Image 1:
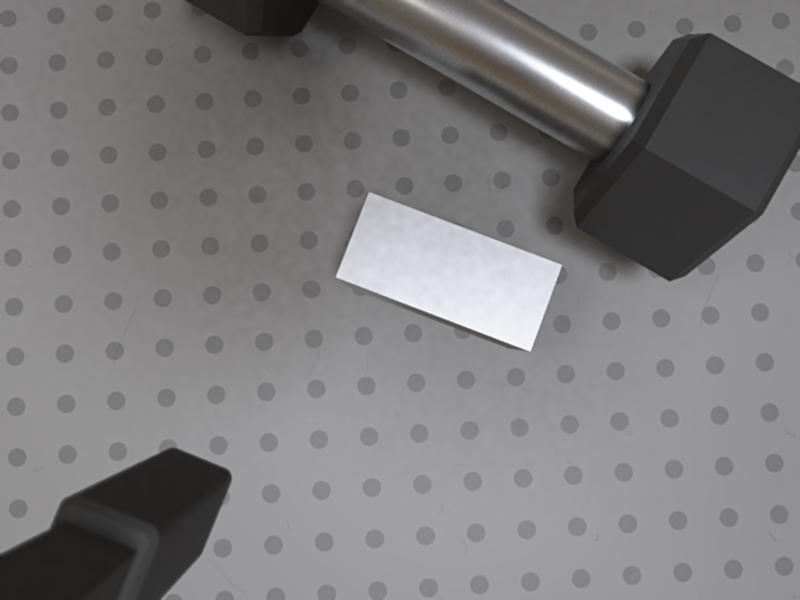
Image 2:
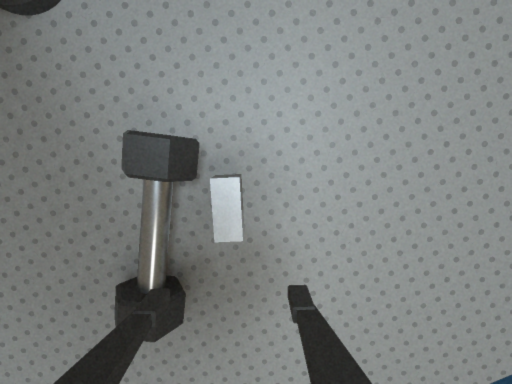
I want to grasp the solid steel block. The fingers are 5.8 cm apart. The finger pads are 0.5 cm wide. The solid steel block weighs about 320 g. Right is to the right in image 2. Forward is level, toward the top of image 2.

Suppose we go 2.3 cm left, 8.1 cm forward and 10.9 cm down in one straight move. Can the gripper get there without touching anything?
No.
